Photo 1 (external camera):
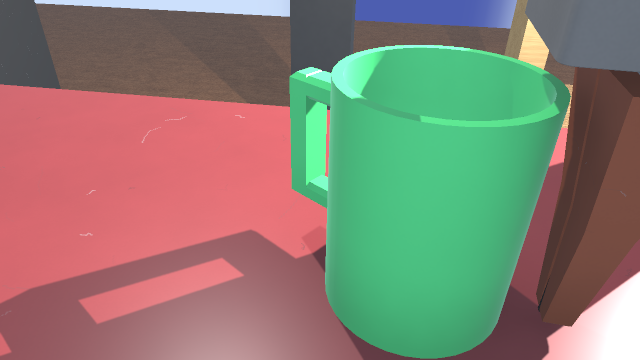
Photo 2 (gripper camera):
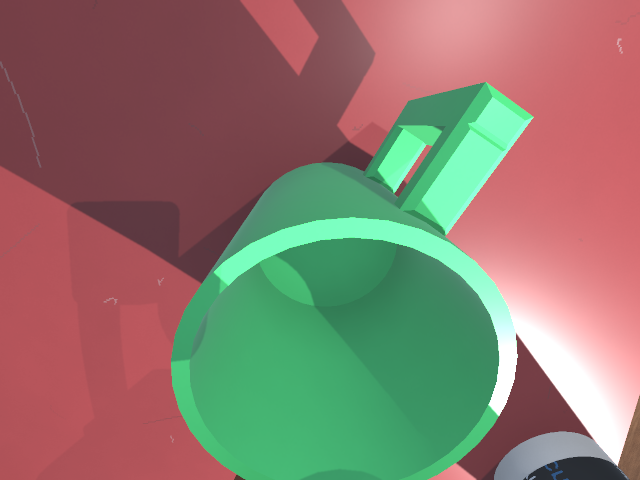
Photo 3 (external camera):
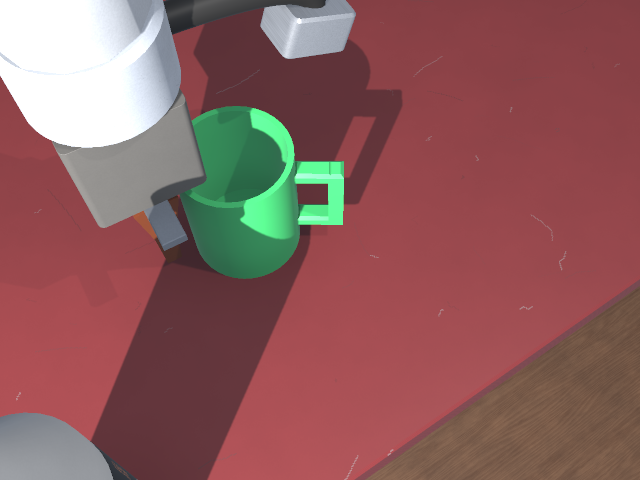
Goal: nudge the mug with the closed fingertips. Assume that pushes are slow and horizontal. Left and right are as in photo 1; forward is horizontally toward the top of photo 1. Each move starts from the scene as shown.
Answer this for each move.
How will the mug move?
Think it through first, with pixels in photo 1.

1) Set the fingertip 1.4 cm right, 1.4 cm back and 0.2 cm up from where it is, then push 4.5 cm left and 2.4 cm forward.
Center of mass: [408, 201]
Path: [613, 342] to [460, 288]
Looking along the push, its line passes 0.2 cm left of the center of mass.
That leaves almost no lever to turn it.
Answer: It slides along with almost no turn.

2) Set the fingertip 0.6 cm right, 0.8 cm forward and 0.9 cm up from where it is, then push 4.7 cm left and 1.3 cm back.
Center of mass: [408, 201]
Path: [565, 277] to [445, 303]
Looking along the push, its line passes 2.9 cm left of the center of mass.
Pushing on the left turns it clockwise.
Answer: It slides, and turns clockwise by about 25° (seen from above).

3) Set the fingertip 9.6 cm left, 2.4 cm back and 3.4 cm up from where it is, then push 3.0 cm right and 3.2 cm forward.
Center of mass: [408, 201]
Path: [274, 289] to [372, 220]
Looking along the push, its line passes 0.1 cm left of the center of mass.
That leaves almost no lever to turn it.
Answer: It slides along with almost no turn.
